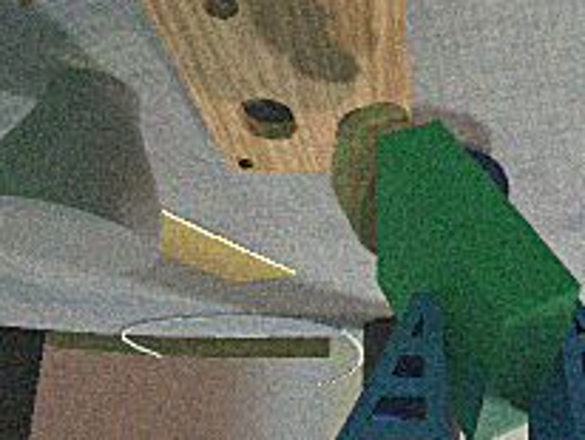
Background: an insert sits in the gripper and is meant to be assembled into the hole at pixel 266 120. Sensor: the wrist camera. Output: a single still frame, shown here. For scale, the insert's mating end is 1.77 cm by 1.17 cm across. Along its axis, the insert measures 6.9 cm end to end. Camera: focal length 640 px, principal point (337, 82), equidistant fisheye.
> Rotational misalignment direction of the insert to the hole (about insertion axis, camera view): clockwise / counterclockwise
clockwise
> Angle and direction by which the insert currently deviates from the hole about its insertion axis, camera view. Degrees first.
8° clockwise
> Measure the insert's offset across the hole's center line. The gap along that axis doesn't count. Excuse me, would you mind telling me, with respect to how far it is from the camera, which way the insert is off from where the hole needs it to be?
Too near the camera
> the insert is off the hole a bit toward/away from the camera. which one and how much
toward, 13.8 mm
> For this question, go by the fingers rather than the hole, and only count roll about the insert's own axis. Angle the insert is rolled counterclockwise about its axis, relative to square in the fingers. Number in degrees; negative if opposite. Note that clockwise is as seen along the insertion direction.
5
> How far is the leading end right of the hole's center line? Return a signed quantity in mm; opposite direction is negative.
22.4
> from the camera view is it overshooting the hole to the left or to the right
to the right
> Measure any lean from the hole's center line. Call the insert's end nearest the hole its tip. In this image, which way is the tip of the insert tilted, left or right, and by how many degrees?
Left, 20 degrees
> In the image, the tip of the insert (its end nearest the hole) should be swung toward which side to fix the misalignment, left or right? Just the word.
right
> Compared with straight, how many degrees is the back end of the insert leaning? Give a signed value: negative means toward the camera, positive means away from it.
-26°
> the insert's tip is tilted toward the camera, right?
no
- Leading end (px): (359, 138)
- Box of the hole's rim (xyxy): [235, 99, 295, 140]
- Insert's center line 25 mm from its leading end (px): (405, 207)
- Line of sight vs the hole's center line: 59°
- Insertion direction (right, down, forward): [0.03, -0.82, 0.57]
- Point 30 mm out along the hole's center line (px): (254, 231)
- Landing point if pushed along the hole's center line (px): (359, 97)
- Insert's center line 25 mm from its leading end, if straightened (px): (356, 241)
